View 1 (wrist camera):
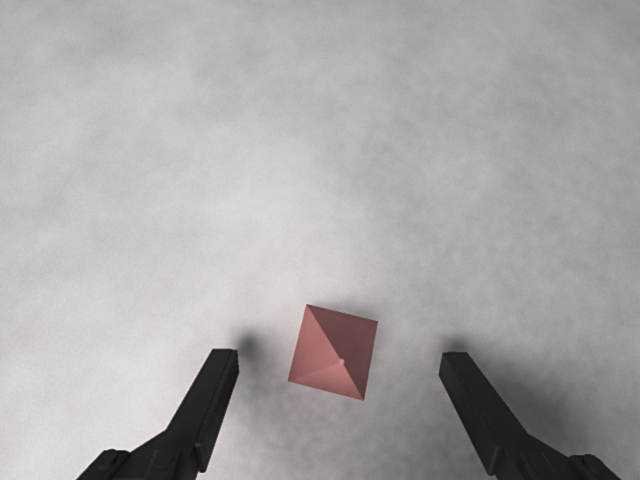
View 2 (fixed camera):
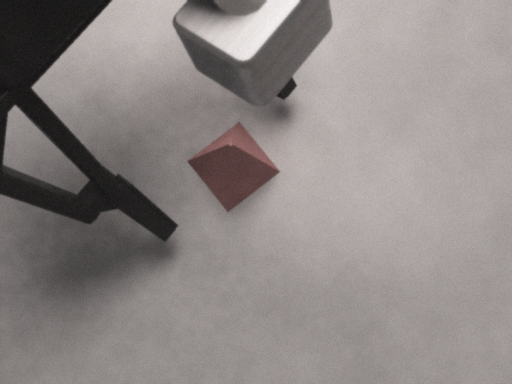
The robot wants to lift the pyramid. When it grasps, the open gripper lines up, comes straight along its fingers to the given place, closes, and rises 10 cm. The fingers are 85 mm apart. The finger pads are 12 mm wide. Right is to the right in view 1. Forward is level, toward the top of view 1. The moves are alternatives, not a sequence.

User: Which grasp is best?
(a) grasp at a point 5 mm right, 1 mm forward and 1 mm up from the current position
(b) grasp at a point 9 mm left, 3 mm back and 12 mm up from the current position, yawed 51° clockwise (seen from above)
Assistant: (a)

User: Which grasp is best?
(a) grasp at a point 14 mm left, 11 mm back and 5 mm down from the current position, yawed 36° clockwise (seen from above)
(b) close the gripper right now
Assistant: (b)

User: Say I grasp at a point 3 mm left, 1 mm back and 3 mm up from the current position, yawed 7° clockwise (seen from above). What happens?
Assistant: It's held firmly, and lifts cleanly.

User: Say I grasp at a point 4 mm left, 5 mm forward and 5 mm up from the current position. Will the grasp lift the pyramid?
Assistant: Yes.

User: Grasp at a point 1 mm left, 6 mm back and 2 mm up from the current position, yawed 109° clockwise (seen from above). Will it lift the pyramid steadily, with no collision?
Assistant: Yes.
